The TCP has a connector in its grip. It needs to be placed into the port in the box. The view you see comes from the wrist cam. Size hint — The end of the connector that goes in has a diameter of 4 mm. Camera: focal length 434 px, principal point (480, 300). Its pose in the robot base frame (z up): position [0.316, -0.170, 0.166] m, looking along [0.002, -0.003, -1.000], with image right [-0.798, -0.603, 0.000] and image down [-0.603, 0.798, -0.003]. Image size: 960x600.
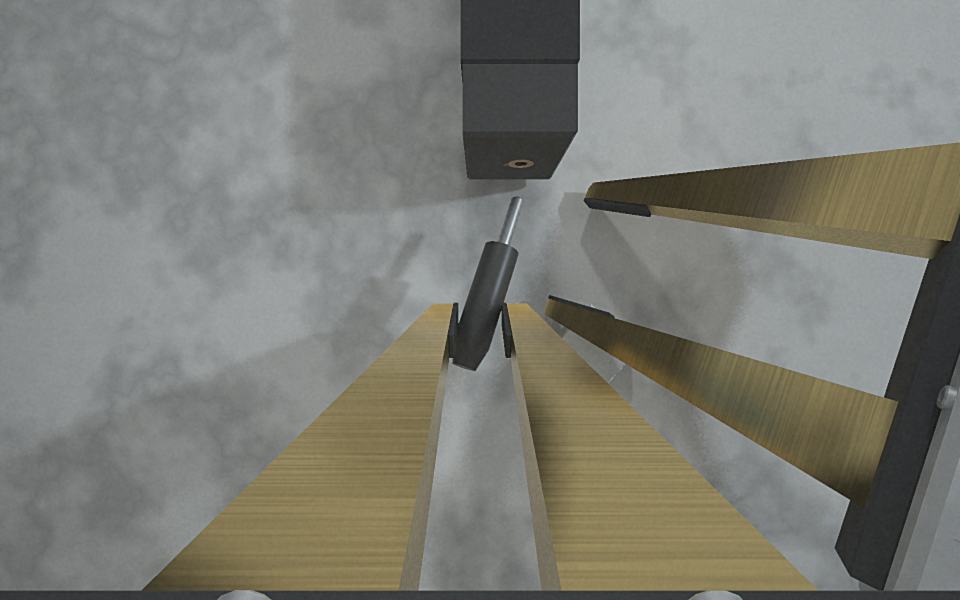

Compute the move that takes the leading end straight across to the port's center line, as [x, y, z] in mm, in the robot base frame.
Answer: [-0.9, -0.6, -1.8]

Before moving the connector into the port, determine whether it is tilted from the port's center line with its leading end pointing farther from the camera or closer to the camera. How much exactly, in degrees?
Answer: 16° farther

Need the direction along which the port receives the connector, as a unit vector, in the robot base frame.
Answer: [0.60, -0.80, 0.00]

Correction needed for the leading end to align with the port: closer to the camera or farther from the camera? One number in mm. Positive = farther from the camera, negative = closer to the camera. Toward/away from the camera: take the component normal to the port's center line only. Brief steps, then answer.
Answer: Leading end at (518, 198), port at (520, 163)
Gap along the axis ≈ 11.7 mm
Pushed straight in, it lands at (518, 161)
Its miss has a component of 1.9 px closer to the camera
Scale that way ≈ 0.99 px/mm
Offset = 1.9 / 0.99 = 1.9 mm
So: 1.9

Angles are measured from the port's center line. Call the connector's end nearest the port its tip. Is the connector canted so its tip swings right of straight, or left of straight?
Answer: Right

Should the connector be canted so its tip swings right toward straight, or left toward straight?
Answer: Left

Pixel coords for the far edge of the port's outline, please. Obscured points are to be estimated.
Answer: (520, 165)

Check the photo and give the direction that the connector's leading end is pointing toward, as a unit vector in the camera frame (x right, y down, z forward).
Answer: [0.30, -0.92, 0.24]

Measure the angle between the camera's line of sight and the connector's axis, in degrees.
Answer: 62
